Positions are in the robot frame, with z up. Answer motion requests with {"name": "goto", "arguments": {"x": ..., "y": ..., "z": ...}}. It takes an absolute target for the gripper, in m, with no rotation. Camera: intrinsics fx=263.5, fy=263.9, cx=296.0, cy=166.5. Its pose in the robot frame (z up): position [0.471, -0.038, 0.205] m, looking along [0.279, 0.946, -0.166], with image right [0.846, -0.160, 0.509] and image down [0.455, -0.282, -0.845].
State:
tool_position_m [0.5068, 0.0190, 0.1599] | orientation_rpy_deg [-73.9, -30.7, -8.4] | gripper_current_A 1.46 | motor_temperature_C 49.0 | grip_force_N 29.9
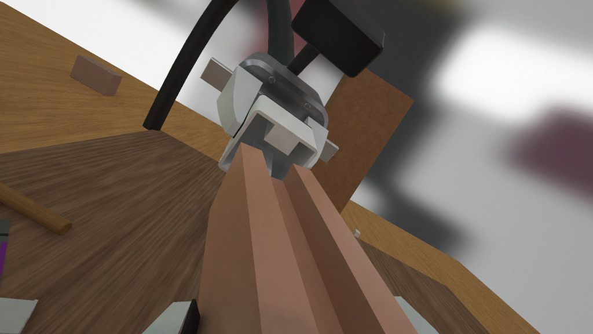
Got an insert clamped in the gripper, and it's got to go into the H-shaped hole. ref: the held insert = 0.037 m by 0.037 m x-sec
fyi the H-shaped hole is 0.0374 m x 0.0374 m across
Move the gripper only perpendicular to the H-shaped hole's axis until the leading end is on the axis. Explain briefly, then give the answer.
Now at [0.5068, 0.0190, 0.1599]
Move by [-0.0013, -0.0014, 0.0057]
x: 0.5068 - 0.0013 = 0.5055
y: 0.0190 - 0.0014 = 0.0176
z: 0.1599 + 0.0057 = 0.1656
=> {"name": "goto", "arguments": {"x": 0.5055, "y": 0.0176, "z": 0.1656}}
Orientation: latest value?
[-73.9, -30.7, -8.4]
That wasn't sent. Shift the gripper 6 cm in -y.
{"name": "goto", "arguments": {"x": 0.5068, "y": -0.0410, "z": 0.1599}}
